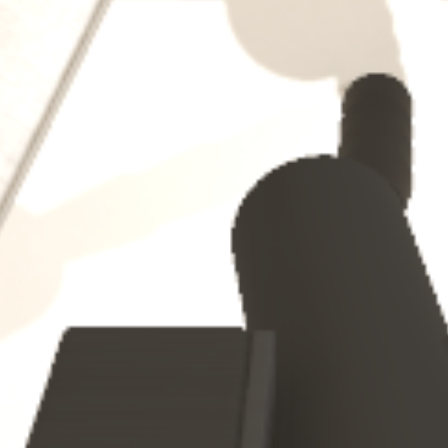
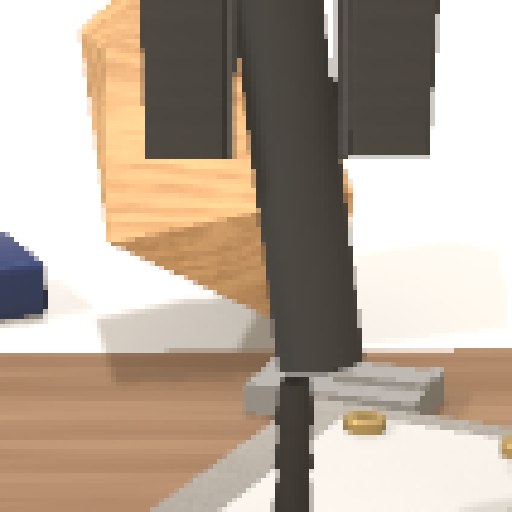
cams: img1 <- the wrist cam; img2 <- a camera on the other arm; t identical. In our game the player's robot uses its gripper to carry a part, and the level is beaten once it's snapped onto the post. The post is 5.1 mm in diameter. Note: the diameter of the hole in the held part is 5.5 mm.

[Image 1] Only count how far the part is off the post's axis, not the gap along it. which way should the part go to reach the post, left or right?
right

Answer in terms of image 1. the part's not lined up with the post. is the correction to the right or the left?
to the right

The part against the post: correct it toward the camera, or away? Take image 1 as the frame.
toward the camera

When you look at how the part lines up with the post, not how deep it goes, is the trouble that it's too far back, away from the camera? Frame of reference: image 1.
Yes

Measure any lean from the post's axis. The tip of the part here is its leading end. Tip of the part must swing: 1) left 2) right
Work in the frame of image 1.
2

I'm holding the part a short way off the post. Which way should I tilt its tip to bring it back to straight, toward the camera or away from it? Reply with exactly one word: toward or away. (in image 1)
away

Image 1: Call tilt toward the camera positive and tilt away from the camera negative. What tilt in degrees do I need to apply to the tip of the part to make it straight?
-3°
